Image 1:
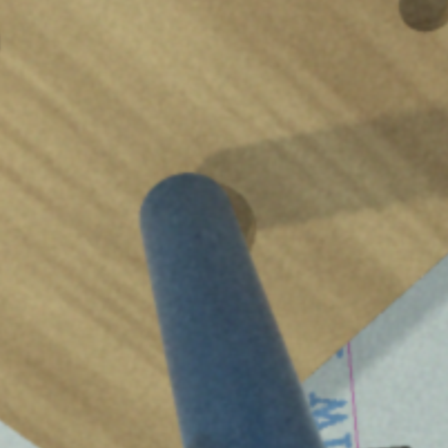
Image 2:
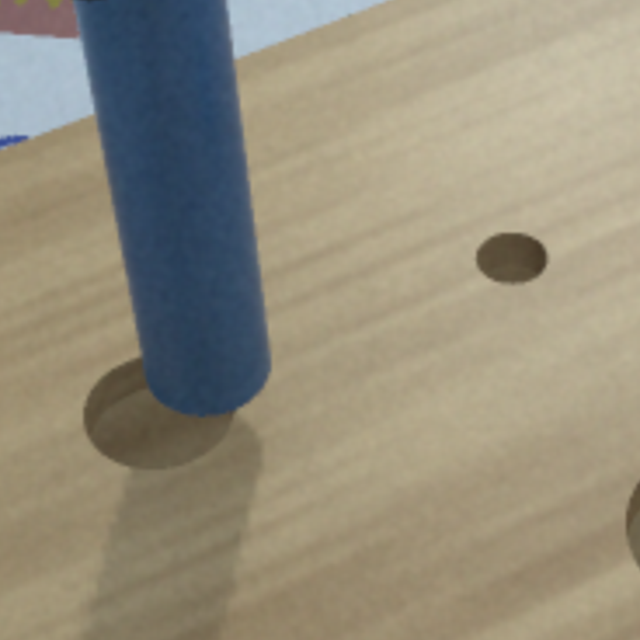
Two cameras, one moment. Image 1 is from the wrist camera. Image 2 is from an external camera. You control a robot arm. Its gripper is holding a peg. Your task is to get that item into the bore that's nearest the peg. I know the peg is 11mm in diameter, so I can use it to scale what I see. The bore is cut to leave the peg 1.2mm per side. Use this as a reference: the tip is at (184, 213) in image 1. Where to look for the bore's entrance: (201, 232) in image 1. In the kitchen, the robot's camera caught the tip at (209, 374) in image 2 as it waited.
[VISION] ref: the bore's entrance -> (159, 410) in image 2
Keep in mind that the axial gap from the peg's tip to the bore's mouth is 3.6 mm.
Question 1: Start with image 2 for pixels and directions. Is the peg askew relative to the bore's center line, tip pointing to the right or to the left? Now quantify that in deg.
1° right
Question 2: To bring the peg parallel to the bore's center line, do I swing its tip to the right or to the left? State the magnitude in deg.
1° left
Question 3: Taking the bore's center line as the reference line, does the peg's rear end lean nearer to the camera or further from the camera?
Nearer
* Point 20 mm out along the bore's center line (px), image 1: (213, 308)
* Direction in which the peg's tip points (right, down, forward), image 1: [-0.01, -0.52, 0.85]
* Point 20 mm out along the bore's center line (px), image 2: (134, 251)
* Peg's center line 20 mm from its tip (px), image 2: (185, 222)
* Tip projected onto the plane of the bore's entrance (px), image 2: (212, 400)
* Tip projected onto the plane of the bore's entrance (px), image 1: (182, 201)
